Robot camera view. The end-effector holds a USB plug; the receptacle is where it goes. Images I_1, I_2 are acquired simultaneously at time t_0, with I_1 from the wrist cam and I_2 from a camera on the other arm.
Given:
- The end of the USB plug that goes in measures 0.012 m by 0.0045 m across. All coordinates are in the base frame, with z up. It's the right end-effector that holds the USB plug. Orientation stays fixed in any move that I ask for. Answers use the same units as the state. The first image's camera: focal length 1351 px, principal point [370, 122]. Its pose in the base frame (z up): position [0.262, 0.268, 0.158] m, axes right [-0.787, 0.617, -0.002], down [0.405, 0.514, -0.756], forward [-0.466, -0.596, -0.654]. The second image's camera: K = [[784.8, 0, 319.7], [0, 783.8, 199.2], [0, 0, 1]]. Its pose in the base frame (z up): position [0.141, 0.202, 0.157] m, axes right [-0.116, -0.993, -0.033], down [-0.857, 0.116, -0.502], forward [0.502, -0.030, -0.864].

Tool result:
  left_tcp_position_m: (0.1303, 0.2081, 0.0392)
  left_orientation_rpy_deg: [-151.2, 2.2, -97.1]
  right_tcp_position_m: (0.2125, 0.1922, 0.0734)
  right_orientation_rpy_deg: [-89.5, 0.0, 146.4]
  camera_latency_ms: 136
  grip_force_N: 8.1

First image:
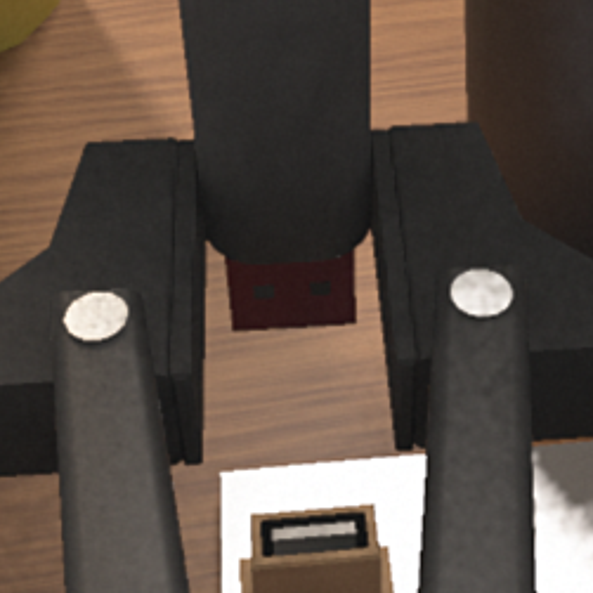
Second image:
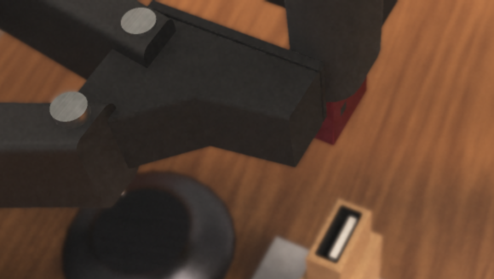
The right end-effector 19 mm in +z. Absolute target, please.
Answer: (0.2125, 0.1922, 0.0924)
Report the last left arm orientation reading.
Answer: [-151.2, 2.2, -97.1]
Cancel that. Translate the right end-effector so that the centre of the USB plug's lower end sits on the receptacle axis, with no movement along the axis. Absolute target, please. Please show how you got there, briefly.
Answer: Now at (0.2125, 0.1922, 0.0734)
Move by (-0.0007, 0.0004, 0.0000)
x: 0.2125 - 0.0007 = 0.2118
y: 0.1922 + 0.0004 = 0.1926
z: 0.0734 + 0.0000 = 0.0734
Answer: (0.2118, 0.1926, 0.0734)
